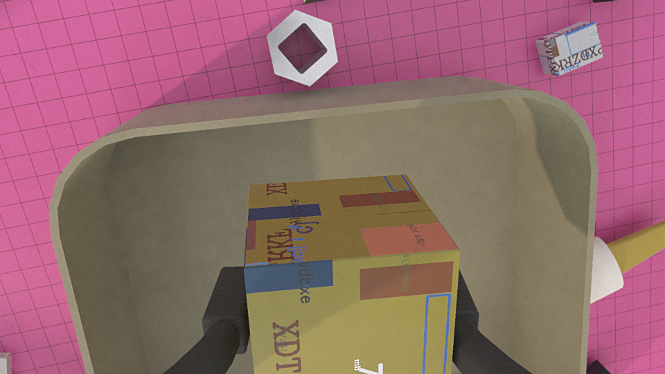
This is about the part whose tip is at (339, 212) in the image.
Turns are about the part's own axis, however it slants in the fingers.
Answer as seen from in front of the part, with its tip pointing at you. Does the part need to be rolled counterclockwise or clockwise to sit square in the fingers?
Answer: clockwise
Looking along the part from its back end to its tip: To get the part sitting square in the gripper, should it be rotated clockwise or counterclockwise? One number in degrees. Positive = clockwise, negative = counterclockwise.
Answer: -7
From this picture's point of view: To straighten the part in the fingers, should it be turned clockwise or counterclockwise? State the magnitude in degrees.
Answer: clockwise, 7°
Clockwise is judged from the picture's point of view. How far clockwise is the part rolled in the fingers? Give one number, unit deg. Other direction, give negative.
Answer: -7
